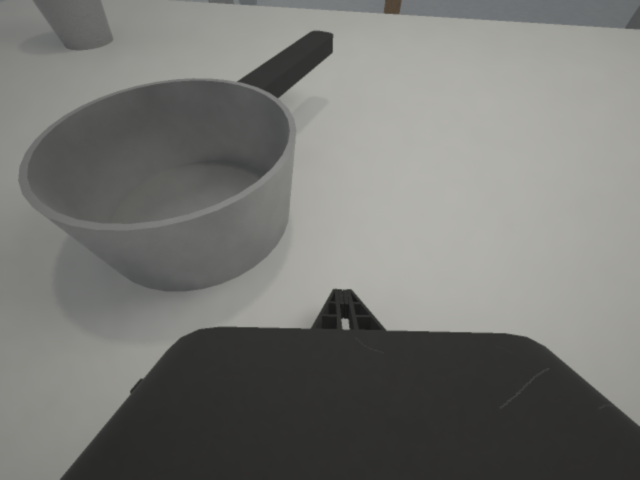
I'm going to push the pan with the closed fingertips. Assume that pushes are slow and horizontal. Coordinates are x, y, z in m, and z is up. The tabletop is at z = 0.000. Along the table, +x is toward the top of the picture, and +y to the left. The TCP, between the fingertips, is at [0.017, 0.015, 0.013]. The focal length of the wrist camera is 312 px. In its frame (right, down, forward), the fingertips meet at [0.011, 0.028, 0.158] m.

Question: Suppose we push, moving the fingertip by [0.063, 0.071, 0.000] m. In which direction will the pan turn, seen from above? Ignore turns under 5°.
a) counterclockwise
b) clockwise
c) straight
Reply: c

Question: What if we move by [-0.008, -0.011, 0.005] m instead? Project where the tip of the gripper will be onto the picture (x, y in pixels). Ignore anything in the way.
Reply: [367, 305]
